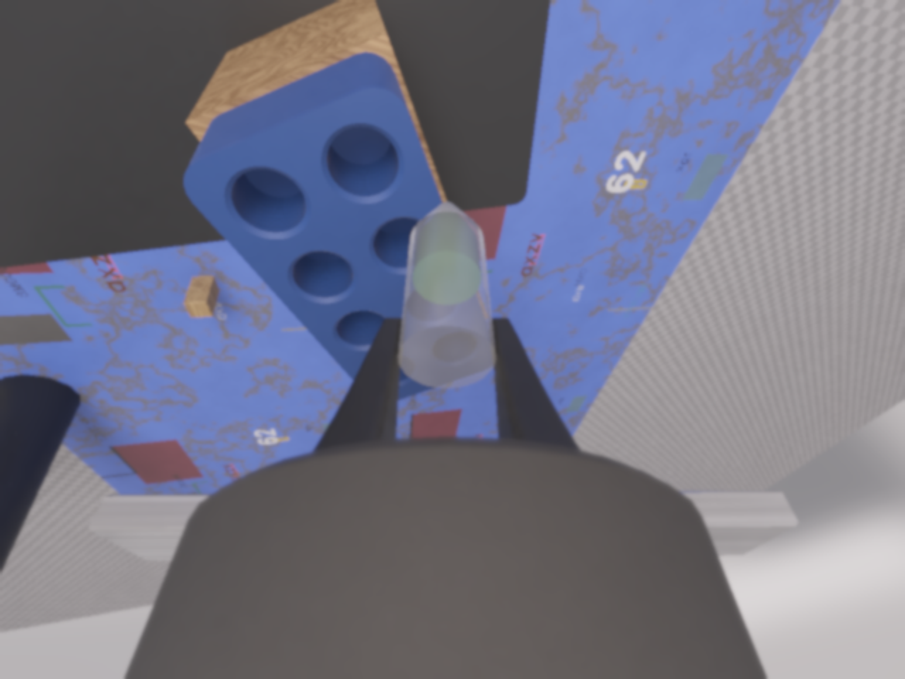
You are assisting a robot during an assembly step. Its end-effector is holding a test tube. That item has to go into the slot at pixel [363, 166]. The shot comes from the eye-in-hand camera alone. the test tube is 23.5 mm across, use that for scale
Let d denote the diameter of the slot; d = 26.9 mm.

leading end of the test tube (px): (446, 209)
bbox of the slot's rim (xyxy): [327, 129, 399, 199]
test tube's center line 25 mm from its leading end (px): (446, 251)
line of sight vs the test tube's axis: 30 degrees
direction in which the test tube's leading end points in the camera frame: [-0.01, -0.74, 0.67]
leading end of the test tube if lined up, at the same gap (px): (368, 203)
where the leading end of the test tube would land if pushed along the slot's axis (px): (434, 173)

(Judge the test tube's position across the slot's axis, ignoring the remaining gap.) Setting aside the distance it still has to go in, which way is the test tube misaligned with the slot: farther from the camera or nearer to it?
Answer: Farther

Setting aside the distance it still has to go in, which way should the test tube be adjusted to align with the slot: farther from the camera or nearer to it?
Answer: Nearer

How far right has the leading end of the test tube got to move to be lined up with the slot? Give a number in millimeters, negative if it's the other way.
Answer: -26

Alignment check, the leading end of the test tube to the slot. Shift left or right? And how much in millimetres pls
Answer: 26 mm left

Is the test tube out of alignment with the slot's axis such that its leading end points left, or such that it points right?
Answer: right

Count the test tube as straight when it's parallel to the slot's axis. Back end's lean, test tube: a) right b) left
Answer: b

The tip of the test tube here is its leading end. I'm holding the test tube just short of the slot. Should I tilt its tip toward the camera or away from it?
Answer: Toward the camera.

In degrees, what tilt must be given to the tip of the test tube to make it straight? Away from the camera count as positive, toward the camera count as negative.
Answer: -2°
